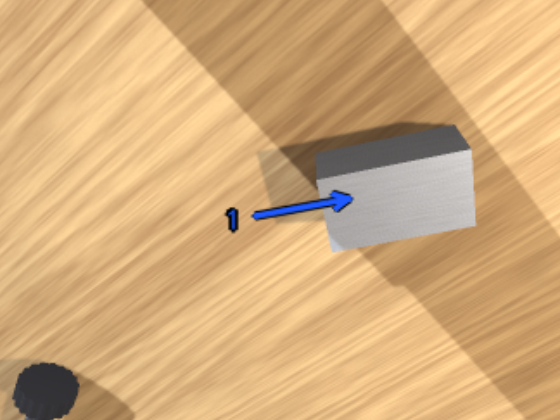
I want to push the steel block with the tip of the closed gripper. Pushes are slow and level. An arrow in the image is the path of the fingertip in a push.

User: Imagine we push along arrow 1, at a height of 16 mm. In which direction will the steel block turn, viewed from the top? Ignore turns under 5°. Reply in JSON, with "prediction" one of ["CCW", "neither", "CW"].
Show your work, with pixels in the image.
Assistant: The push goes from (255, 215) to (348, 198).
In the image, it goes mostly right.
The center of mass is at (393, 188).
The push's line passes through the center of mass.
Pushing right, through the center of mass, slides it with almost no turn.
Answer: {"prediction": "neither"}
